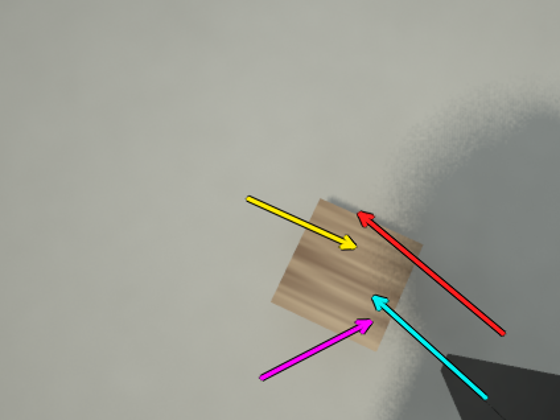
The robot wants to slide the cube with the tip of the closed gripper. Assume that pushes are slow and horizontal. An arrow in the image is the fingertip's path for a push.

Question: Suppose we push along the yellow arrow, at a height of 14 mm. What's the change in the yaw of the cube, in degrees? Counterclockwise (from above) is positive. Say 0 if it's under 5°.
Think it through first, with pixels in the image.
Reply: The push goes from (248, 198) to (353, 246).
In the image, it goes mostly right.
The center of mass is at (349, 275).
The push's line passes above the center of mass.
Pushing right, above the center of mass, turns it clockwise.
Answer: -22
